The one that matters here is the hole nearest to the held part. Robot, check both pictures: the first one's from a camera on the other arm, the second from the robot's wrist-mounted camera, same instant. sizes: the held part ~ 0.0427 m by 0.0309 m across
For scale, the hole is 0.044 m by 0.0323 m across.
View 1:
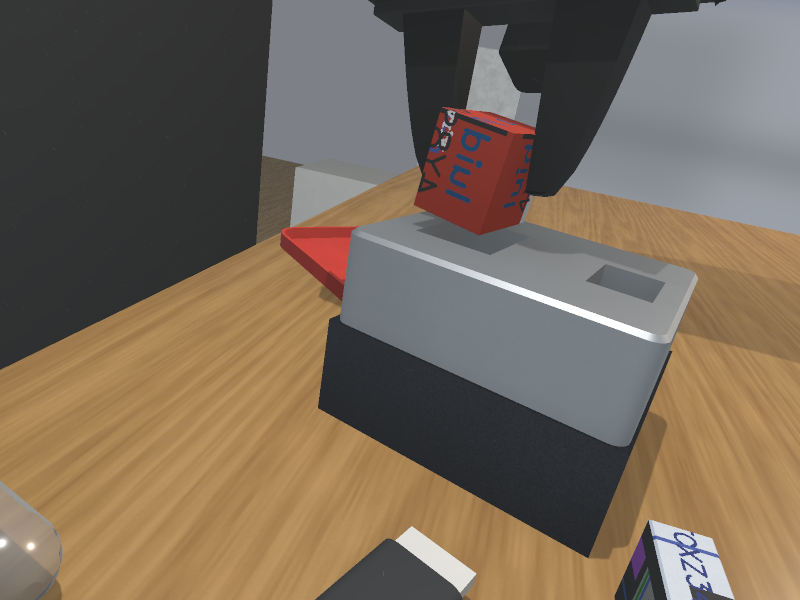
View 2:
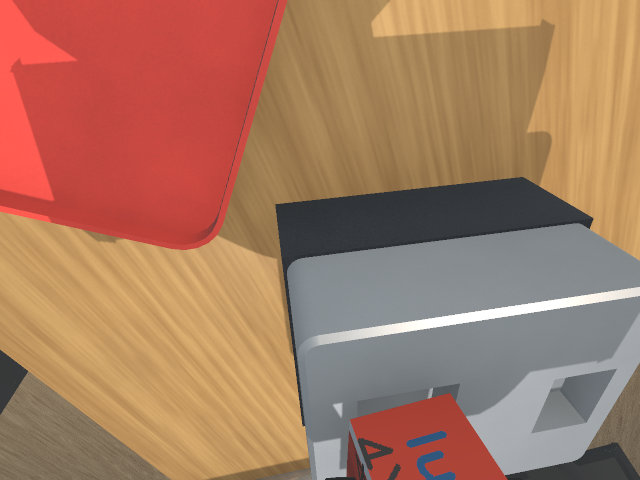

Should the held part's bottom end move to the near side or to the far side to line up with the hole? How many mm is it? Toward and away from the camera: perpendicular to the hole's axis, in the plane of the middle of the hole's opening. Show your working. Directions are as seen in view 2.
View 2: leading end at (393, 448), hole at (404, 433)
View 1: leading end at (470, 214), hole at (476, 233)
Let g be the gap along the axis, d the offset away from view 2's camera, and s the offset to the right in view 2
s ≈ -4.7 mm
In view 2 it looks 2.8 mm out along the axis: 0.89 g + 0.46 d + 0.01 s = 2.8
In view 1 it looks 7.4 mm out along the axis: 0.97 g - 0.24 d - 0.03 s = 7.4
Solving: g = 6.1 mm, d = -5.6 mm
Answer: Far side, 5.6 mm
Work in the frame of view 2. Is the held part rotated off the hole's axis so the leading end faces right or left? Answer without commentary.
Left
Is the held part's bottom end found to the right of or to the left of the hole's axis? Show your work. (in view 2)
Leading end at (393, 448), hole at (404, 433)
Gap along the axis ≈ 6.1 mm
Pushed straight in, it lands at (387, 429)
Its miss has a component of 14.2 px left
Scale that way ≈ 3.03 px/mm
Offset = 14.2 / 3.03 = 4.7 mm
Answer: Left
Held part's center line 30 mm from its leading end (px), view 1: (494, 143)
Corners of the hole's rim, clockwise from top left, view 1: (415, 230), (464, 216), (530, 236), (490, 255)
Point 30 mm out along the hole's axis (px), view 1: (492, 160)
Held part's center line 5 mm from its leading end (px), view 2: (401, 464)
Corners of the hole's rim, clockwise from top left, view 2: (357, 401), (460, 383), (441, 459), (356, 476)
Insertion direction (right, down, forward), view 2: [-0.15, -0.51, 0.85]
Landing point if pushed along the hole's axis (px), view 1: (467, 228)
